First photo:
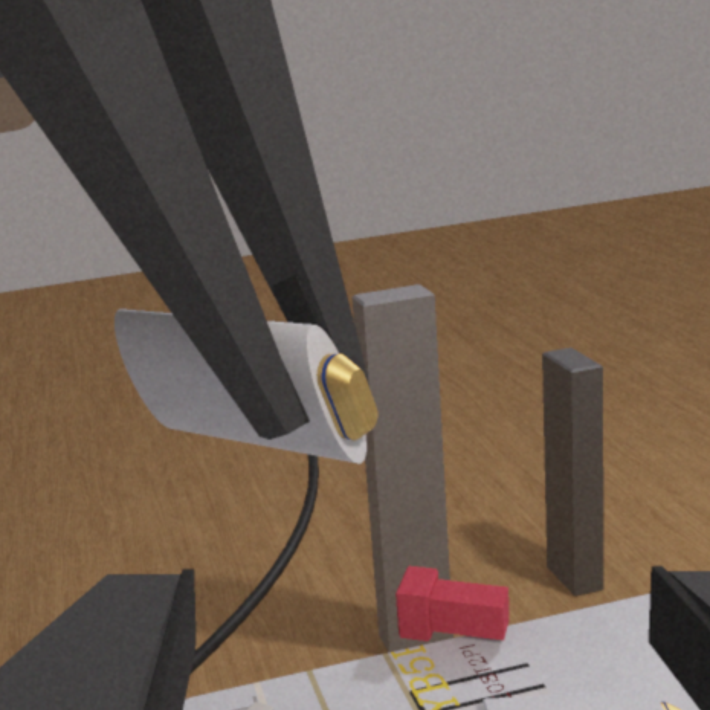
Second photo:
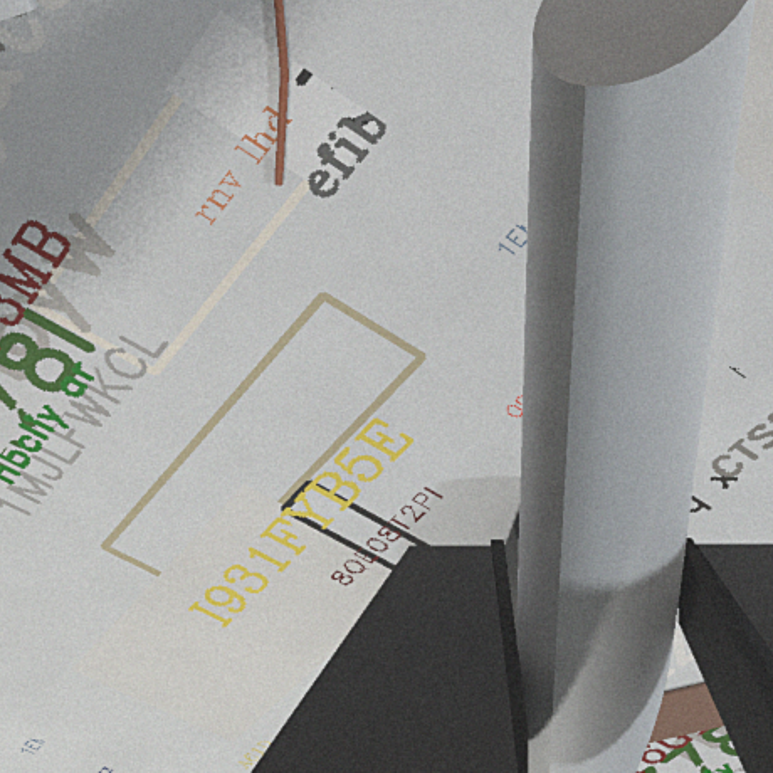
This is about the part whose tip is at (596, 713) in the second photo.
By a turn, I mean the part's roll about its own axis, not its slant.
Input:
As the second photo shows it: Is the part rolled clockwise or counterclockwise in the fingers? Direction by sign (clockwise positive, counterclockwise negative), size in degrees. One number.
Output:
+19
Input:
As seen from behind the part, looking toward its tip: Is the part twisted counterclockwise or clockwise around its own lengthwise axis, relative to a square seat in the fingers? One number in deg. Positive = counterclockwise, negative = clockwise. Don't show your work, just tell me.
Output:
-19
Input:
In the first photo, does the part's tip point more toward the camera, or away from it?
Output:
Toward
